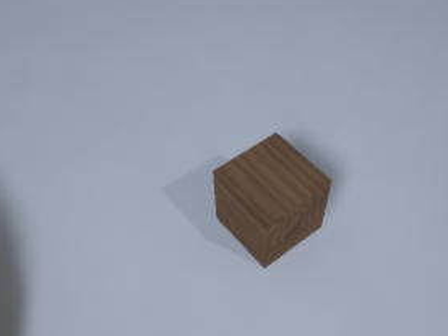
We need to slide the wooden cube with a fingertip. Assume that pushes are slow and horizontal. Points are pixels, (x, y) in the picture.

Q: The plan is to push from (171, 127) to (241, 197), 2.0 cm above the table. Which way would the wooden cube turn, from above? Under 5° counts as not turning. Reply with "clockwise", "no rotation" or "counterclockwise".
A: counterclockwise
